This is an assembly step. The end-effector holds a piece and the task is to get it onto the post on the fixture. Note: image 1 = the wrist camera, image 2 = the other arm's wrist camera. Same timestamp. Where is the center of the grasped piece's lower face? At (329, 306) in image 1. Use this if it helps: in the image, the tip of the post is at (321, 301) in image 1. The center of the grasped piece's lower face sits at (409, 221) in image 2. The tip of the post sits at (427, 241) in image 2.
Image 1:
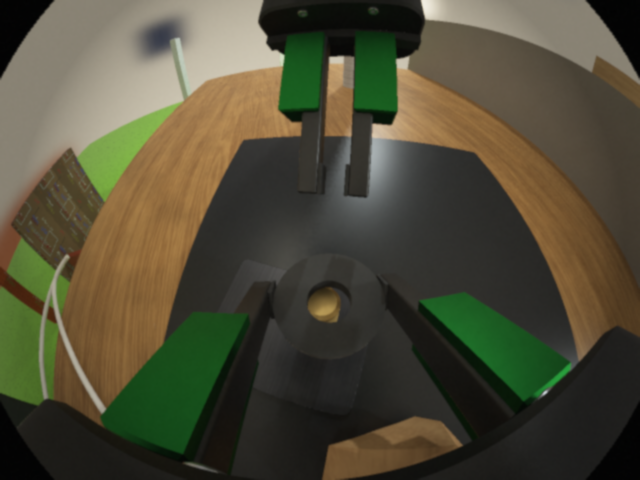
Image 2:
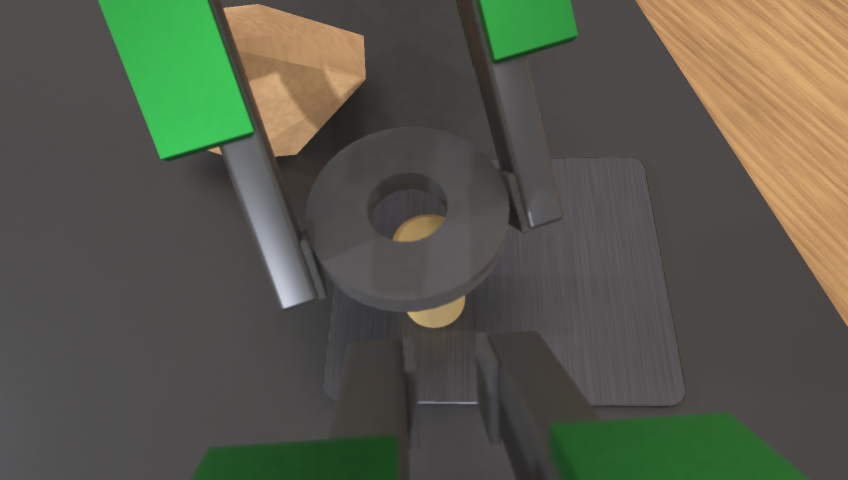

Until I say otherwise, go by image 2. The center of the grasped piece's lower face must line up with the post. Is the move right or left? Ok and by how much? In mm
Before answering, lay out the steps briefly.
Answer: Lower end at (409, 221), post at (427, 241)
Gap along the axis ≈ 4.4 mm
Pushed straight on, it lands at (410, 230)
Its miss has a component of 14.8 px left
Scale that way ≈ 3.94 px/mm
Offset = 14.8 / 3.94 = 3.8 mm
Final answer: Right, 3.8 mm

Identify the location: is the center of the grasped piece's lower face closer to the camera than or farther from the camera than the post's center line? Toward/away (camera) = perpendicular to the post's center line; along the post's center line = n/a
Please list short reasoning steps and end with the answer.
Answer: Image 2: lower end at (409, 221), post at (427, 241)
Image 1: lower end at (329, 306), post at (321, 301)
Let g be the gap along the axis, d the offset away from image 2's camera, and s the offset to the right in image 2
s ≈ -3.7 mm
In image 2 it looks 5.5 mm out along the axis: 0.48 g + 0.87 d + 0.02 s = 5.5
In image 1 it looks -2.4 mm out along the axis: 0.37 g - 0.92 d + 0.09 s = -2.4
Solving: g = 4.4 mm, d = 4.0 mm
Final answer: Farther

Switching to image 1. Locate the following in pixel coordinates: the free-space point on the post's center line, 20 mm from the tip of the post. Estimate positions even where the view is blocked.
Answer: (322, 282)

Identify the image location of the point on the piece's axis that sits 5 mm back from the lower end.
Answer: (329, 302)

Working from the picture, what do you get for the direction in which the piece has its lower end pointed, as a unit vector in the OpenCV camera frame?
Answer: [0.01, 0.61, 0.79]

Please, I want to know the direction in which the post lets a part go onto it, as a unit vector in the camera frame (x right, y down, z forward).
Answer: [0.00, 0.61, 0.79]

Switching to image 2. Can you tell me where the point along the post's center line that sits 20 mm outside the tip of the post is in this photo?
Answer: (421, 198)

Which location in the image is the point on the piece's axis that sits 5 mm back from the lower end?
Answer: (407, 211)

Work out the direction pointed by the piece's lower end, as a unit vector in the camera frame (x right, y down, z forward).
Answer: [0.05, 0.50, 0.86]

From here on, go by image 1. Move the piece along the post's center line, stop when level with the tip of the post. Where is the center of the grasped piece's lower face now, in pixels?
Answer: (328, 309)

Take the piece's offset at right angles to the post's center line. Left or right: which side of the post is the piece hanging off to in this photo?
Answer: right

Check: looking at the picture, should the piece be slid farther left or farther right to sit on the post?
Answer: Farther left

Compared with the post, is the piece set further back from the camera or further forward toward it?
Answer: Further forward

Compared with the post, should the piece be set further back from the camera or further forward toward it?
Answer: Further back
